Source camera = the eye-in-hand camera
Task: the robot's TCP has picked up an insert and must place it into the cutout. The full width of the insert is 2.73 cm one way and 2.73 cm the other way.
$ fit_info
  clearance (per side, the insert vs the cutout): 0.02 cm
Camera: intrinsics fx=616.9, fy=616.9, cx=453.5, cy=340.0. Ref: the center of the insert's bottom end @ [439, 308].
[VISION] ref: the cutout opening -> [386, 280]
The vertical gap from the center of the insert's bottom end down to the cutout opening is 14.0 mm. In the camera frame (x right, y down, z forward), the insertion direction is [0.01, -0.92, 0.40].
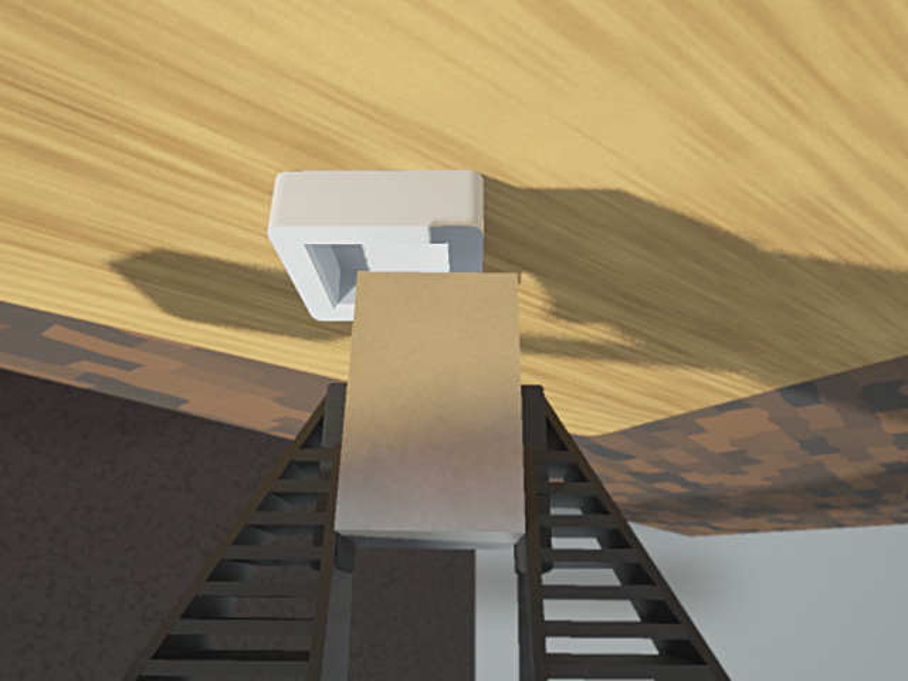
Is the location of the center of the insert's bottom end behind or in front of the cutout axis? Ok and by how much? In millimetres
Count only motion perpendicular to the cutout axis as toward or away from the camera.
In front, 15.5 mm
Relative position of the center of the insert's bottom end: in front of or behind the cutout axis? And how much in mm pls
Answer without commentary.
In front, 15.5 mm
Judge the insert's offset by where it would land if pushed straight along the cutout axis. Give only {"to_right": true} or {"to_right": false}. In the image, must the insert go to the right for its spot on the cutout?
{"to_right": false}
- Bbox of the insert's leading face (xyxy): [357, 271, 517, 338]
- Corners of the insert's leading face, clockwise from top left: [357, 271], [517, 273], [505, 338], [376, 336]
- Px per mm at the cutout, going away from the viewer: 2.2
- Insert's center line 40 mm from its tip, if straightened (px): [434, 525]
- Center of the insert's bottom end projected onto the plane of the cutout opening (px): [440, 245]
